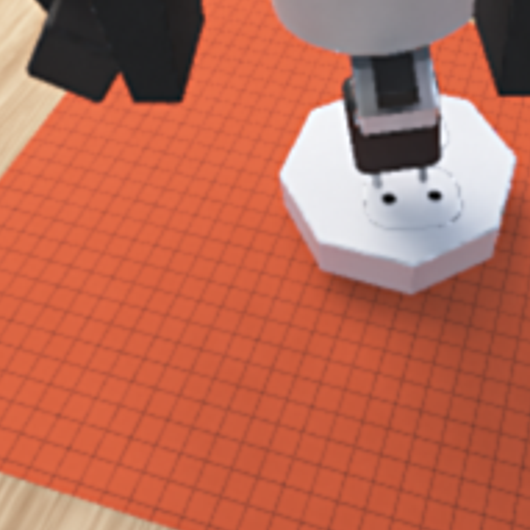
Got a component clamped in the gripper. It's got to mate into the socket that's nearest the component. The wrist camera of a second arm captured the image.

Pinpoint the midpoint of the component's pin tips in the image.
[400, 182]

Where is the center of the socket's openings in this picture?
[411, 197]

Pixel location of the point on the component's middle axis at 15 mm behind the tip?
[397, 157]

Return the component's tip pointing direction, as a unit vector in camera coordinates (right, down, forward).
[0.10, 0.62, 0.78]

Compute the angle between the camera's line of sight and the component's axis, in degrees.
40.6

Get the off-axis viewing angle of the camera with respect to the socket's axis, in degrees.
37.6

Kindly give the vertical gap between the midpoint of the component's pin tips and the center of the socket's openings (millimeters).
2.3

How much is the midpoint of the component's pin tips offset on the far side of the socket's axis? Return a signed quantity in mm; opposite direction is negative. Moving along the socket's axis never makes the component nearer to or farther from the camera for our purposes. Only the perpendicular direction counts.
5.6

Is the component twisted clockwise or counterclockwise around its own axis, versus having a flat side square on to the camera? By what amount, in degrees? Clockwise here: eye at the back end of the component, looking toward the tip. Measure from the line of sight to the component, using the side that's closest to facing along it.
1.5° counterclockwise

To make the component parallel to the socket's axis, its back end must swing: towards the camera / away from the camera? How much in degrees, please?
1.4° towards

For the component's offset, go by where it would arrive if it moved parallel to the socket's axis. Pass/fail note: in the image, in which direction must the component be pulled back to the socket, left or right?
Right

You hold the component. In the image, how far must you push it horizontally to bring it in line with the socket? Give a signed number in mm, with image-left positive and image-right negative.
-5.1 mm
